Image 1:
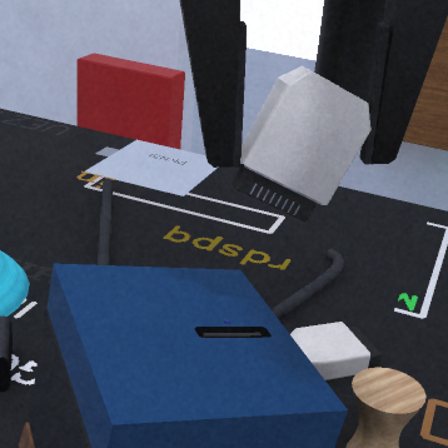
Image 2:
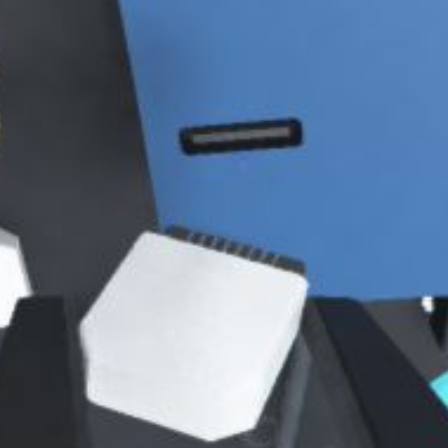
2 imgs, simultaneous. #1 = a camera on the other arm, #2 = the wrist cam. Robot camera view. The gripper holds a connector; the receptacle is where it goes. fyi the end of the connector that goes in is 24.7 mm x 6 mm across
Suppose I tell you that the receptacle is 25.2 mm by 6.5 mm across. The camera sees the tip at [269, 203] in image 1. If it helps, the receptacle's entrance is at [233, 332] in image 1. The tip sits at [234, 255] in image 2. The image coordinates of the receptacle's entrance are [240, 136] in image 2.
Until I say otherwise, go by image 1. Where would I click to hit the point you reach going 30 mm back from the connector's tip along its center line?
[321, 110]
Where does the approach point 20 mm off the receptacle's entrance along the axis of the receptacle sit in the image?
[248, 276]
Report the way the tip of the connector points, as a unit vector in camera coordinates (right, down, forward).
[-0.48, 0.84, 0.27]
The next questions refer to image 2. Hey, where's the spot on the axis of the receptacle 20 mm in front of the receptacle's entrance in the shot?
[239, 184]
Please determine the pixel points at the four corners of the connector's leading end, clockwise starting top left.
[167, 222], [307, 261], [301, 289], [165, 250]
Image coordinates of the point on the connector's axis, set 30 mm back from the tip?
[171, 367]
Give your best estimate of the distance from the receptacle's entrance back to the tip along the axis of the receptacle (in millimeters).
44.6 mm
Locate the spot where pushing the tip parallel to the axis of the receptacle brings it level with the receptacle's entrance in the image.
[240, 136]
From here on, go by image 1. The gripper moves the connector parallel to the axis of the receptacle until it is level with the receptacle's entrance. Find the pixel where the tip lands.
[234, 332]
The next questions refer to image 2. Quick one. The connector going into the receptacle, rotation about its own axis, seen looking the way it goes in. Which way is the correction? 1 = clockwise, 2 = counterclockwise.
2
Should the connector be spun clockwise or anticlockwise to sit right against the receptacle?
anticlockwise
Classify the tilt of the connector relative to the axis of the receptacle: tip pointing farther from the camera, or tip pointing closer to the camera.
Closer
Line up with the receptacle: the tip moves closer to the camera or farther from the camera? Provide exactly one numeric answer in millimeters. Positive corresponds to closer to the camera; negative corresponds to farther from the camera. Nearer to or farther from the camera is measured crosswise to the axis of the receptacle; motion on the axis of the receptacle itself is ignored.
-0.1
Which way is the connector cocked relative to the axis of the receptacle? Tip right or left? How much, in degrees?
Right, 16.1°
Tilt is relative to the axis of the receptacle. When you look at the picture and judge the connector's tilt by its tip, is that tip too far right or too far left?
The tip is too far right.
